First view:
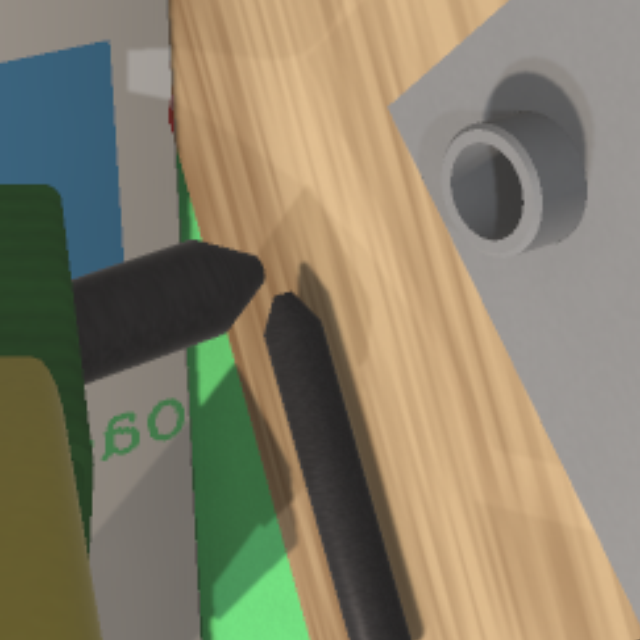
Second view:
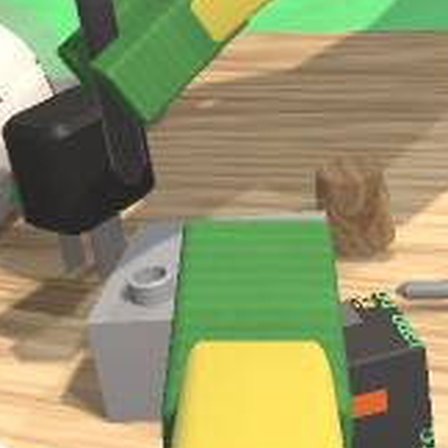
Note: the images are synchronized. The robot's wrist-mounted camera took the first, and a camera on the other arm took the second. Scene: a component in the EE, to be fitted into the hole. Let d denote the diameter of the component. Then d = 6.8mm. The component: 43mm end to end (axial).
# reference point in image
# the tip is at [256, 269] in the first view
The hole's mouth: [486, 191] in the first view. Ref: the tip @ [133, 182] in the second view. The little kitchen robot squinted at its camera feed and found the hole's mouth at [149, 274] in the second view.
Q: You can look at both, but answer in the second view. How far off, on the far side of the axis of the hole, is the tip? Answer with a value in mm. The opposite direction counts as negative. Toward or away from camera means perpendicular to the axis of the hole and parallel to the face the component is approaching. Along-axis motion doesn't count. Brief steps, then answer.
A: The second view: tip at [133, 182], hole at [149, 274]
The first view: tip at [256, 269], hole at [486, 191]
Let g be the gap along the axis, d the offset away from the second view's camera, and s the offset to the right in the second view
s ≈ 0.7 mm
In the second view it looks 18.9 mm out along the axis: 0.9 g + 0.44 d = 18.9
In the first view it looks 15.8 mm out along the axis: 0.75 g - 0.55 d - 0.36 s = 15.8
Solving: g = 21.2 mm, d = -0.3 mm
=> -0.3
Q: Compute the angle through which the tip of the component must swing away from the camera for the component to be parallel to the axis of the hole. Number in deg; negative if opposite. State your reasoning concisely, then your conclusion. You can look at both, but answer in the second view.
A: Tip at [133, 182]
30 mm back along its center line: [103, 43]
If it were straight, that would be at [103, 38]
The difference has a component of 4.2 px nearer to the camera
At about 1.38 px/mm, that's 4.2 / 1.38 = 3.0 mm
Its rear end leans asin(3.0 / 30) = 6° that way, so its tip points further from the camera
=> -6
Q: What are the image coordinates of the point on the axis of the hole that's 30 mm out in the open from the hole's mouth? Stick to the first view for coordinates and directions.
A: [145, 288]
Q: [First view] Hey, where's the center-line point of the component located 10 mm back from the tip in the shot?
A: [130, 313]
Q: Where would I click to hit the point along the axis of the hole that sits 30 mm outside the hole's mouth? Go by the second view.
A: [121, 142]
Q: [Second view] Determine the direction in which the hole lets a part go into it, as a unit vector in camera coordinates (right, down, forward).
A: [0.14, 0.88, 0.45]
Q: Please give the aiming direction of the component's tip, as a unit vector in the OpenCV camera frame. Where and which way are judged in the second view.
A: [0.13, 0.83, 0.54]
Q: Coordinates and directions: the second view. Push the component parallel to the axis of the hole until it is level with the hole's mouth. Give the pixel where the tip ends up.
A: [152, 274]
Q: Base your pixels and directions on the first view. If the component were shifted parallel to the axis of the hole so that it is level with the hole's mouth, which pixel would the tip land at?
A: [490, 202]
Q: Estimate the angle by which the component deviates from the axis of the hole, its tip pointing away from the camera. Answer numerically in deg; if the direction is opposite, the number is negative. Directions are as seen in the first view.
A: -5
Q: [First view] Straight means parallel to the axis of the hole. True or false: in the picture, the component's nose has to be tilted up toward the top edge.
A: False
